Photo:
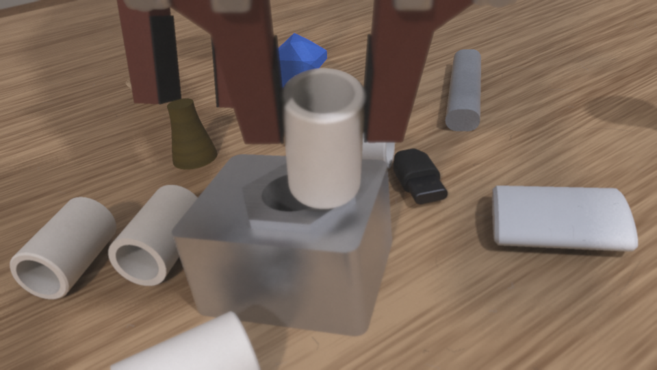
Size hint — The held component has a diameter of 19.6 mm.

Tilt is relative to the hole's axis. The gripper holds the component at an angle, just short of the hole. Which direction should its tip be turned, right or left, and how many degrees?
Right, 4 degrees
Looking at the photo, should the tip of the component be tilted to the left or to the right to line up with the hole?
To the right.
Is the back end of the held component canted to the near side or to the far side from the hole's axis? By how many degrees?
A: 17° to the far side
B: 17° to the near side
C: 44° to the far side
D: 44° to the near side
B
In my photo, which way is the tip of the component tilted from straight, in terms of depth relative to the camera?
Away from the camera
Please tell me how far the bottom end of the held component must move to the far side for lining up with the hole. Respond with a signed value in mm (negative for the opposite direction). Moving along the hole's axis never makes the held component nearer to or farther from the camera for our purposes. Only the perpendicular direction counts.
3.7
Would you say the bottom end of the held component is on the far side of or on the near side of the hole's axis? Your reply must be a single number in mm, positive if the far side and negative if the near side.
-3.7
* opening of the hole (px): (296, 190)
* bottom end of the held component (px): (324, 180)
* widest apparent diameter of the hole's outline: 71 px
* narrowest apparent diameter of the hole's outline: 38 px
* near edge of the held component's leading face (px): (328, 208)
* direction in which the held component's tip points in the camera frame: [0.00, 0.66, 0.75]
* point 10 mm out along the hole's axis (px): (291, 160)
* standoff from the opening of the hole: 4.2 mm
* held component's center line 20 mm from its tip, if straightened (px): (315, 114)
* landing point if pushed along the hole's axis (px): (326, 193)
